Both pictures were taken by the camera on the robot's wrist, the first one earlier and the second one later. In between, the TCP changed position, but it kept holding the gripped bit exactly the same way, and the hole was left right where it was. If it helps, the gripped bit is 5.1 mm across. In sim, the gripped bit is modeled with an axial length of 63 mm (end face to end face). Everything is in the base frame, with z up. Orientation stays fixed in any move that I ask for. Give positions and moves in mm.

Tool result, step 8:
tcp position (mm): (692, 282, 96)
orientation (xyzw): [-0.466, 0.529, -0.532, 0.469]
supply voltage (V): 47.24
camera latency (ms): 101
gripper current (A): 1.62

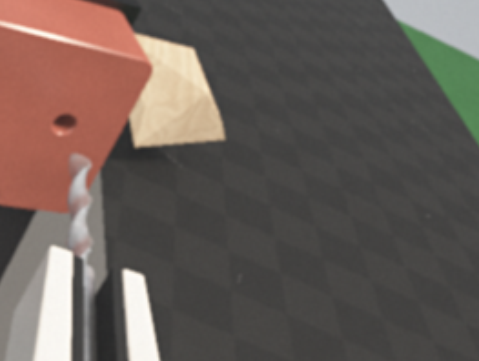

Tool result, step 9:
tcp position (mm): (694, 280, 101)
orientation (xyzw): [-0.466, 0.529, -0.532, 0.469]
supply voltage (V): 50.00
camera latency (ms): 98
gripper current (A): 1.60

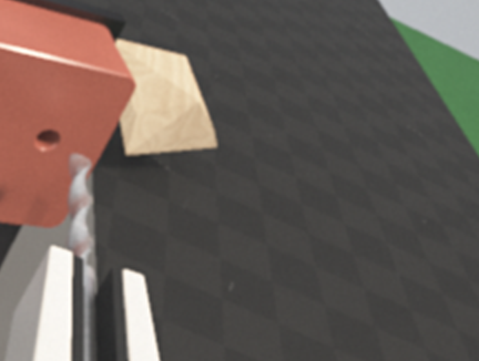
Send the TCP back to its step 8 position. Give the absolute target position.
(692, 282, 96)
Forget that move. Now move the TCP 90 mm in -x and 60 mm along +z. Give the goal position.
(604, 280, 161)
